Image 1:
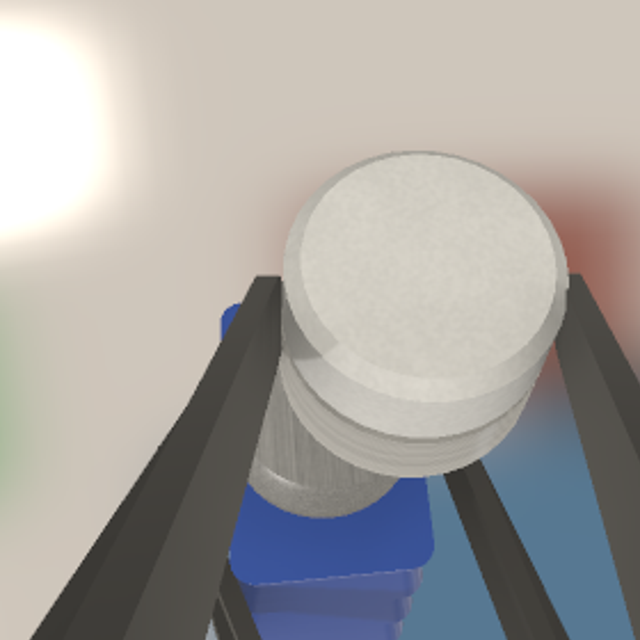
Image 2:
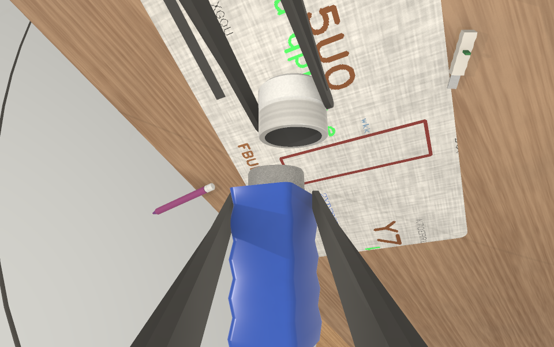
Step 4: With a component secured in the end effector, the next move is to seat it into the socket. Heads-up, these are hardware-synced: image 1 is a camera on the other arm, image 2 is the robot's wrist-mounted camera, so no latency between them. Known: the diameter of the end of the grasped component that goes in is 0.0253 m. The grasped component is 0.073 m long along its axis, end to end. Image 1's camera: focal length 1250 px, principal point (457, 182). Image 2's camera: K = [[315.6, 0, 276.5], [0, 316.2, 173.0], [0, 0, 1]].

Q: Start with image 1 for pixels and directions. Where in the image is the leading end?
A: (326, 400)

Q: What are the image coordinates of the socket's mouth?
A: (407, 356)

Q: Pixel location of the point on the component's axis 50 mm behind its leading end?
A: (311, 522)

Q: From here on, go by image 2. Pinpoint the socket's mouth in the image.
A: (293, 137)

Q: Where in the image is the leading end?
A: (275, 171)

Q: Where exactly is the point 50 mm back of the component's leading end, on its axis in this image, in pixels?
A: (278, 288)

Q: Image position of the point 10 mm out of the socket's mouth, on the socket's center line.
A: (293, 159)

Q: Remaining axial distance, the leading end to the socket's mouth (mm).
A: 14 mm

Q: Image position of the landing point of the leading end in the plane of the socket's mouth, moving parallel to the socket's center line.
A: (275, 141)

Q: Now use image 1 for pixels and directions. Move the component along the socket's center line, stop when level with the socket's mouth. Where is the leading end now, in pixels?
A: (332, 352)

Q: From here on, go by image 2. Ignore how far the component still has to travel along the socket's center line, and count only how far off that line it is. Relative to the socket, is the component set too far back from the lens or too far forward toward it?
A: Too far back from the lens, 4 mm.

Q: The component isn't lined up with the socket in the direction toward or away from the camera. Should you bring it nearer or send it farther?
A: Nearer

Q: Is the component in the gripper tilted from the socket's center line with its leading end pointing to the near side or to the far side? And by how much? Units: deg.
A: 0.0 deg
